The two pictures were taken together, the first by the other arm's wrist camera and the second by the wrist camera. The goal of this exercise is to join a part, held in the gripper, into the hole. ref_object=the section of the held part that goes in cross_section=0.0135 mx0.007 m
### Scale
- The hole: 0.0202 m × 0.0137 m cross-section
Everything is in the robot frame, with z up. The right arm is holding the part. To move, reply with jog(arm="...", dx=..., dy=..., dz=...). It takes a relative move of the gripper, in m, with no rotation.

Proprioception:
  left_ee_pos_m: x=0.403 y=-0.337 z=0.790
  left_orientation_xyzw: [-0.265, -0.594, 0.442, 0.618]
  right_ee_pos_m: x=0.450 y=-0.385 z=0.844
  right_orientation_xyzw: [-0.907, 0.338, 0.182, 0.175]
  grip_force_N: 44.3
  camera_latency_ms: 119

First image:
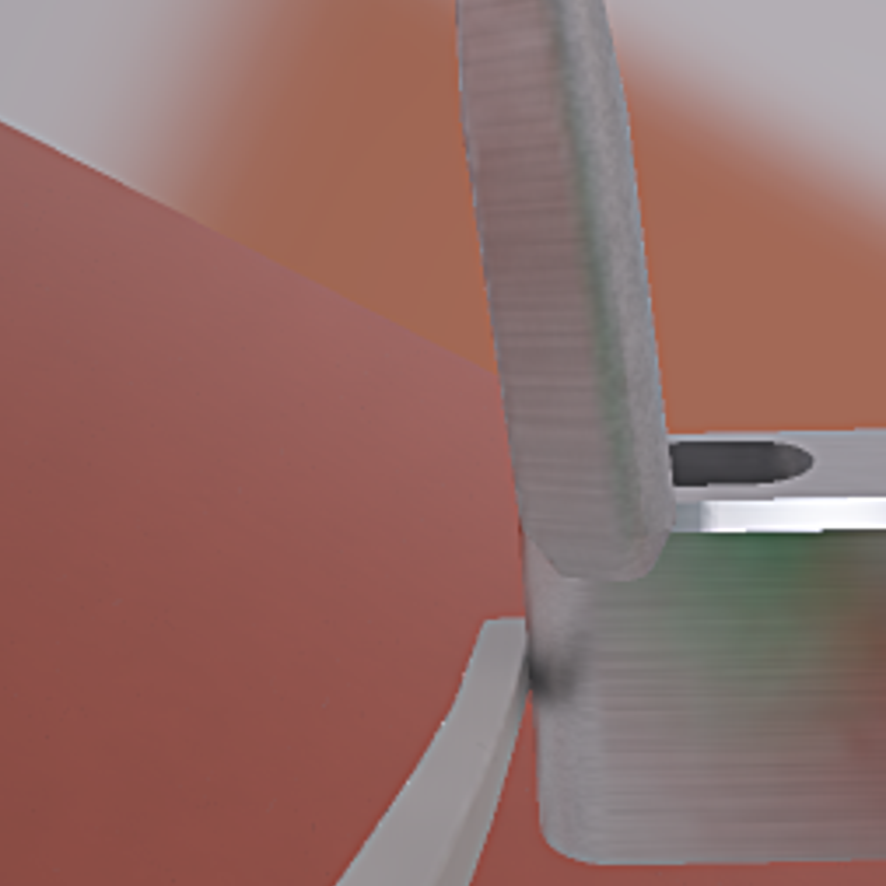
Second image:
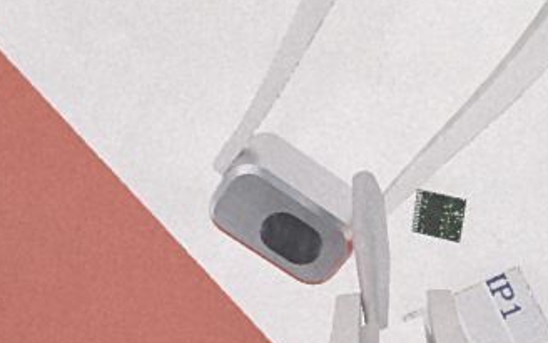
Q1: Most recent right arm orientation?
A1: [-0.907, 0.338, 0.182, 0.175]
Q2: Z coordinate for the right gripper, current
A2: 0.844 m
